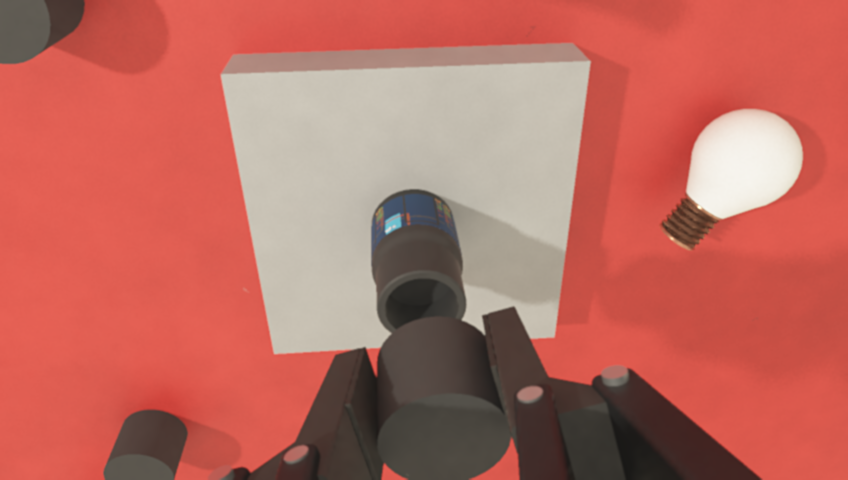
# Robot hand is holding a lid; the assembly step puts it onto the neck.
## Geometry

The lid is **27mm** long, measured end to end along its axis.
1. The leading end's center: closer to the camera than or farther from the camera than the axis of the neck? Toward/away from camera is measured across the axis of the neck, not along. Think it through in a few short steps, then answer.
Leading end at (435, 361), neck at (421, 308)
Gap along the axis ≈ 27.4 mm
Pushed straight on, it lands at (427, 298)
Its miss has a component of 9.5 px closer to the camera
Scale that way ≈ 2.57 px/mm
Offset = 9.5 / 2.57 = 3.7 mm
Answer: Closer
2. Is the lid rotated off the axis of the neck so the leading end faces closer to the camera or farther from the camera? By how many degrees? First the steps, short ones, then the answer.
If it were straight, the lid would be seen about 44° from end-on
It's seen about 44° from end-on
Its rear end leans 44 - 44 = 0°
Answer: 0 deg
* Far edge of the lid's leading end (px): (439, 402)
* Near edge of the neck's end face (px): (417, 273)
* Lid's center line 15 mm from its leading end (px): (440, 403)
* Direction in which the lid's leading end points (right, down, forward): [-0.07, -0.53, 0.84]
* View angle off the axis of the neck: 39 deg
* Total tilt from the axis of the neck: 0 deg
